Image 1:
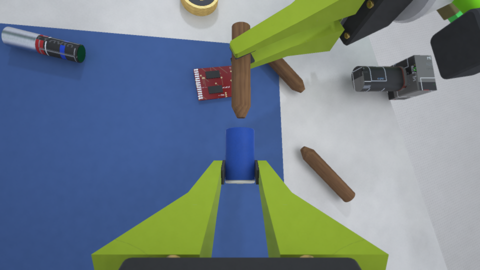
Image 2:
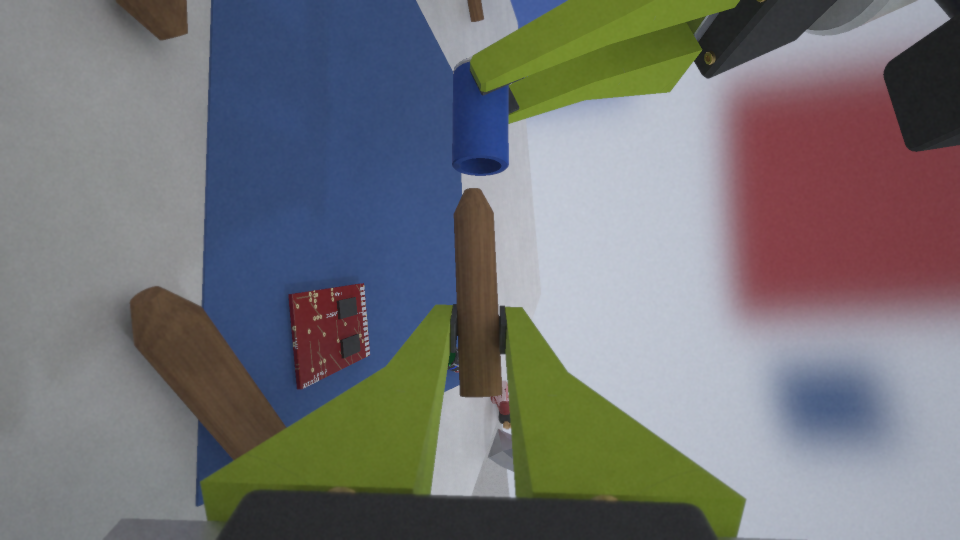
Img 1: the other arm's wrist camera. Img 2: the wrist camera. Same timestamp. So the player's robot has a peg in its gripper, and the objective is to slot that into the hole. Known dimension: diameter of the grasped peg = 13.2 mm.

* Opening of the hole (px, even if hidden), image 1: (240, 129)
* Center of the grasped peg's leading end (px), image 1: (241, 117)
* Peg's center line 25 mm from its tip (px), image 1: (241, 82)
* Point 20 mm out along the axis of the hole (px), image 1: (240, 100)
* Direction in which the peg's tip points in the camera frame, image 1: [0.00, 0.99, -0.12]
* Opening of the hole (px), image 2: (480, 166)
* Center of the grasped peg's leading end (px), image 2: (472, 190)
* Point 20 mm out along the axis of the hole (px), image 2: (480, 224)
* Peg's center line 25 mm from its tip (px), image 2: (475, 264)
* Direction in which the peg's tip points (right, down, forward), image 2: [-0.04, -0.99, 0.16]
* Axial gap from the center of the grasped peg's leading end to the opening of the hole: 0.0088 m
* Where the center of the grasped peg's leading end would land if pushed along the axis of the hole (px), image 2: (472, 165)
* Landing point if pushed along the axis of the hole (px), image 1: (241, 130)
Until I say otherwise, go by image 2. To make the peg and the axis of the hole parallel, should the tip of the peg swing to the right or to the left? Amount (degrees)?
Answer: 2.5° right
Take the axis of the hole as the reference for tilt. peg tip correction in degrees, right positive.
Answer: 2.5
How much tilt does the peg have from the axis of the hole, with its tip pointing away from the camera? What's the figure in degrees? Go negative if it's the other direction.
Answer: 0.0
